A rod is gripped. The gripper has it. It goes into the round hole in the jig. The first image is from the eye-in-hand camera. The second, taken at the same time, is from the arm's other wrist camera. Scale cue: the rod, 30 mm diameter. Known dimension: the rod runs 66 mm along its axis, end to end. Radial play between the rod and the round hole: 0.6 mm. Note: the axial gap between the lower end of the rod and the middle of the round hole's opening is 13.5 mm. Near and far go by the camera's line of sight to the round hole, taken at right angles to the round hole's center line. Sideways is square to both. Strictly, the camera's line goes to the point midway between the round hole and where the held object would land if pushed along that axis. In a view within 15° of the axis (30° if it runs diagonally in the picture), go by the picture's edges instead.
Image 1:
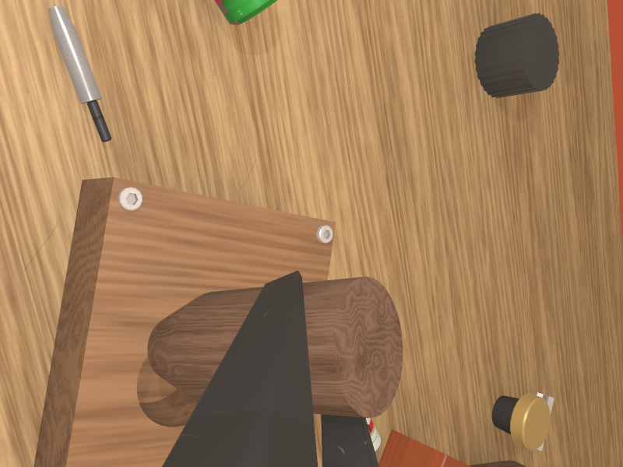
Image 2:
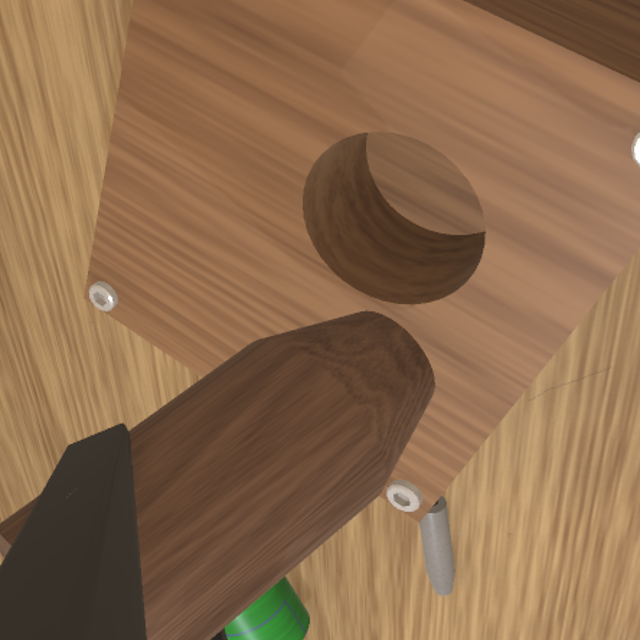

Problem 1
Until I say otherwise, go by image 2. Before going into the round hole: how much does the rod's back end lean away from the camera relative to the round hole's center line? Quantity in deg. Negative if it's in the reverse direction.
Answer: 15
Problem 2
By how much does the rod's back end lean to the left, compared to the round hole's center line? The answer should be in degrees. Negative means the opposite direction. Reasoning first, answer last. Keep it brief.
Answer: Tip at x=389, y=358
30 mm back along its center line: x=252, y=466
If it were straight, that would be at x=300, y=476
The difference has a component of 42.5 px to the left
At about 7.04 px/mm, that's 42.5 / 7.04 = 6.0 mm
Its back end leans asin(6.0 / 30) = 12° that way, so its tip points to the right
Answer: 12
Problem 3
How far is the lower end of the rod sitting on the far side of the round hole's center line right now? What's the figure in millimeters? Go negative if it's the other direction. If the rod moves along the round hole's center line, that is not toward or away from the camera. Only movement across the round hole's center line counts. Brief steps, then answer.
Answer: Image 2: tip at x=389, y=358, round hole at x=388, y=222
Image 1: tip at x=173, y=347, round hole at x=184, y=378
Let g be the gap along the axis, d the offset away from image 2's camera, and s the offset to the right in image 2
s ≈ 13.9 mm
In image 2 it looks 15.9 mm out along the axis: 0.6 g + 0.8 d - 0.06 s = 15.9
In image 1 it looks -7.5 mm out along the axis: 0.51 g - 0.29 d - 0.81 s = -7.5
Solving: g = 13.5 mm, d = 10.8 mm
Answer: 10.8
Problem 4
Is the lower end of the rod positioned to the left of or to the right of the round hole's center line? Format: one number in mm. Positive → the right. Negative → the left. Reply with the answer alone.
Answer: 13.9
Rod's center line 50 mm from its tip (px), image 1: x=311, y=345
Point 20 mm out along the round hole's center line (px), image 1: x=213, y=396
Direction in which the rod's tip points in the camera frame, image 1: [-0.80, 0.14, 0.58]
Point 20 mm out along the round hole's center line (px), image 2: x=332, y=284
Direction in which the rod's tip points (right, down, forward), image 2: [0.78, -0.53, 0.33]
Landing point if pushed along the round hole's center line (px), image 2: x=422, y=315
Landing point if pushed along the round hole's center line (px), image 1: x=155, y=337
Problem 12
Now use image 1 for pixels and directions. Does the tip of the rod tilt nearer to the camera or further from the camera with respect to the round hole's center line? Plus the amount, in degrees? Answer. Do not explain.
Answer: Nearer, 7 degrees
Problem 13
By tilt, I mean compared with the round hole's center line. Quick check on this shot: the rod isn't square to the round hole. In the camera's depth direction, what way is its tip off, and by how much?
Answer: Toward the camera, 7°
